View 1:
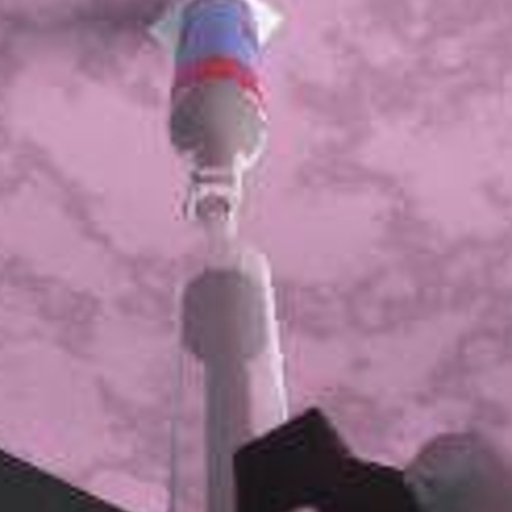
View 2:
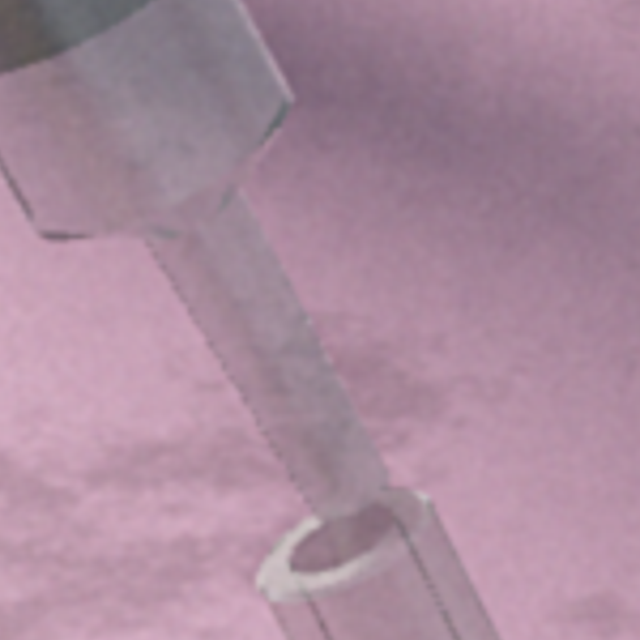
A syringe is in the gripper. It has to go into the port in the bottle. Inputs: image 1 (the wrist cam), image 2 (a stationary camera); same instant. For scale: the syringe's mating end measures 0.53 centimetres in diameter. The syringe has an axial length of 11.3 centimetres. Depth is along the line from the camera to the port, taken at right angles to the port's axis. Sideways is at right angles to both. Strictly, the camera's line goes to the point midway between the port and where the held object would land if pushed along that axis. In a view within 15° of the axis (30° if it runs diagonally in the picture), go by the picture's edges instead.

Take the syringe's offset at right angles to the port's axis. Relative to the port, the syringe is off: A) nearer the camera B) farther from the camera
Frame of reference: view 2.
B

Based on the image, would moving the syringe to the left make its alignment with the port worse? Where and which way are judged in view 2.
No

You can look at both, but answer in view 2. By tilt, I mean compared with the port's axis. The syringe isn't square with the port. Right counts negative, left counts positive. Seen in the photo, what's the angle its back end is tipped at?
2°

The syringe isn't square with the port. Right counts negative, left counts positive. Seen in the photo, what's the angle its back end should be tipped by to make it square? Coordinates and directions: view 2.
-2°

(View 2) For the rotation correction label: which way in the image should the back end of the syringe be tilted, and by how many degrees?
Right, 2°
